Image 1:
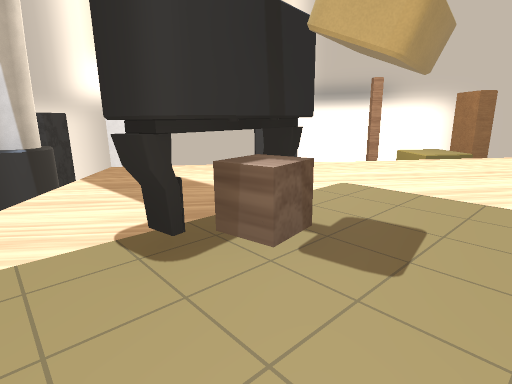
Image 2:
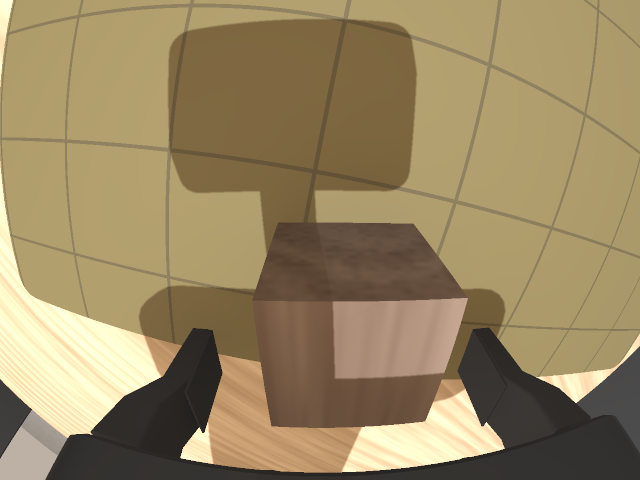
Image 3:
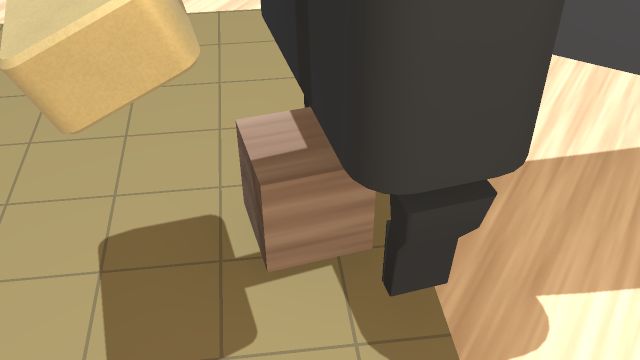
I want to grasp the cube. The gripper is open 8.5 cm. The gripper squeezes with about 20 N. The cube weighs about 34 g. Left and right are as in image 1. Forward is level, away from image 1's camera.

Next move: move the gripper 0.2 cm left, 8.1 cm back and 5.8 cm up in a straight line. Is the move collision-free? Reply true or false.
false
